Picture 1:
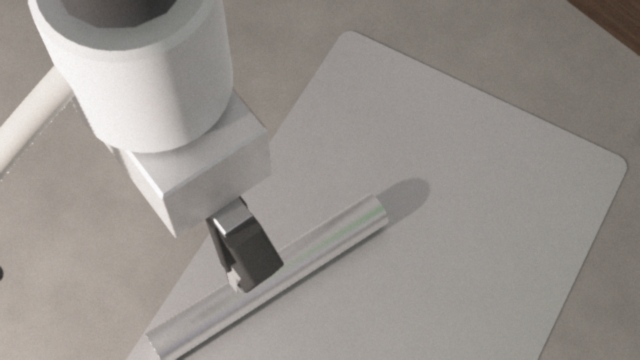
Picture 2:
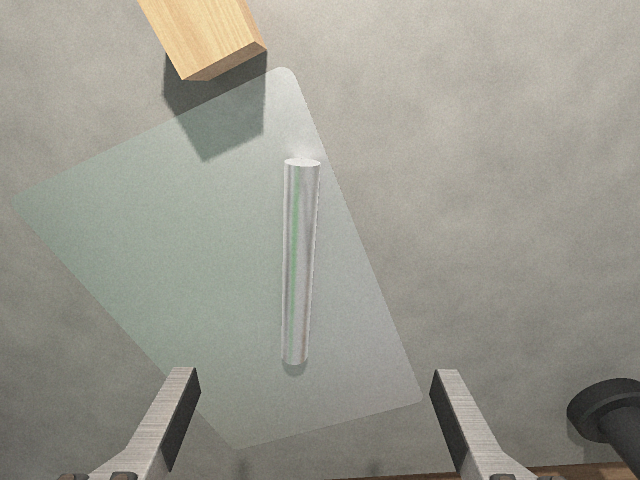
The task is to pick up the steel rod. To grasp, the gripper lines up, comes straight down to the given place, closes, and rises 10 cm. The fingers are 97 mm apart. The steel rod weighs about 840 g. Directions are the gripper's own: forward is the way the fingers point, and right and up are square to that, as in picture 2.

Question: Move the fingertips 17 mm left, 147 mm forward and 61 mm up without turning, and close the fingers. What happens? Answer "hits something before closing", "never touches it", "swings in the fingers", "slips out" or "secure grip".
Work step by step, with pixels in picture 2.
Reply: Open fingertips: (231, 156) and (360, 158)
Their height above the table: 8 mm
Way in: clear.
The fingers overlap it by 19 mm from their tips.
Width at the pads: 26 mm
Once gripped, the pads press on it head-on.
Weight: about 840 g
Center of mass: (297, 273), 96 mm horizontally from the middle of where it's gripped
That's more twist than the pads can resist.
Answer: swings in the fingers

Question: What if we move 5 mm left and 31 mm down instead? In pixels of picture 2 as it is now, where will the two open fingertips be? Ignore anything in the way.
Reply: (197, 426) and (408, 427)

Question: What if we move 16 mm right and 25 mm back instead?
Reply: (220, 440) and (500, 442)

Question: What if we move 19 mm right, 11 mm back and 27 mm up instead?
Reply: (231, 353) and (512, 356)

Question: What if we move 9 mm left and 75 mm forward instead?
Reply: (225, 279) and (380, 281)

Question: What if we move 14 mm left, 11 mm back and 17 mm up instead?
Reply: (139, 373) and (410, 375)

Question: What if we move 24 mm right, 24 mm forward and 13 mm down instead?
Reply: (266, 357) and (458, 359)

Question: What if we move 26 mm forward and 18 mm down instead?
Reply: (221, 361) and (409, 363)

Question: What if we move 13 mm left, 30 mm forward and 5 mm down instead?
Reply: (194, 337) and (384, 338)
